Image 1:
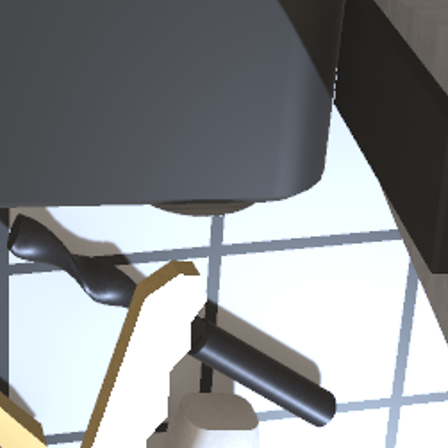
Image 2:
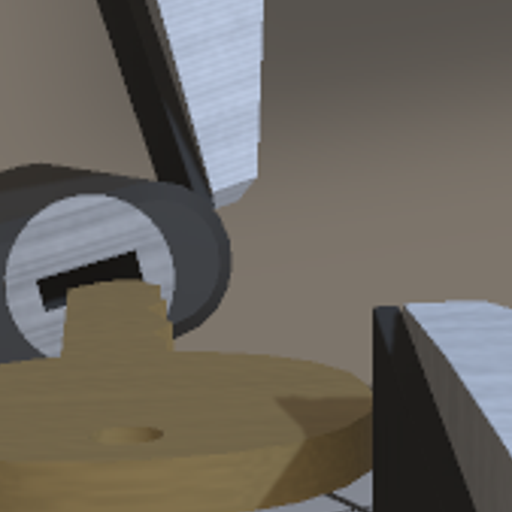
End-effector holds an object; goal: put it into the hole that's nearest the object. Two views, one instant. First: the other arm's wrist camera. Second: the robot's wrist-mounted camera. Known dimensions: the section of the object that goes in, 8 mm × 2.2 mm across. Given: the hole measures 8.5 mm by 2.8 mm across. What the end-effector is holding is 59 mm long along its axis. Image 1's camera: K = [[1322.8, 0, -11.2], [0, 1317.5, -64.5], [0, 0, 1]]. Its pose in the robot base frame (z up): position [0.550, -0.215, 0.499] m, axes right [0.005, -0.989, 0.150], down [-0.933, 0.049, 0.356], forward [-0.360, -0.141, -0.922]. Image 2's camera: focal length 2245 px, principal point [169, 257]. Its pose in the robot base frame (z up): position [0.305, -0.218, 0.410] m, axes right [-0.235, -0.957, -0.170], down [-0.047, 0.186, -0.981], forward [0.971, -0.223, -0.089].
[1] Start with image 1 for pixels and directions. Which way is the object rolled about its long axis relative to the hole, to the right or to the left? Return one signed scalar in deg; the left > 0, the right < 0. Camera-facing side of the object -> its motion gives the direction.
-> -13

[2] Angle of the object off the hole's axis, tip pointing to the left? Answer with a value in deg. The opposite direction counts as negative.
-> -13
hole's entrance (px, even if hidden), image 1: [192, 174]
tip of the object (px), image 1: [185, 267]
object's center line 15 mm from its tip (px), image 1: [143, 382]
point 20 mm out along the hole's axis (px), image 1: [179, 341]
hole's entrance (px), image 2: [90, 280]
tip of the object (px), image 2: [121, 295]
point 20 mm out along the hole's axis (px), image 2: [147, 303]
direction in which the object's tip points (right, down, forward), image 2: [-0.03, -0.15, 0.99]
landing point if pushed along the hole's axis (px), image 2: [92, 283]
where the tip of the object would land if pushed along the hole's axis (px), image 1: [193, 173]

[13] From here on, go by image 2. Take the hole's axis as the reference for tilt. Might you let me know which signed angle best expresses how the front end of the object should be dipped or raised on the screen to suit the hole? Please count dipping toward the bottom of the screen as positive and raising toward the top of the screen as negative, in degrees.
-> +5°
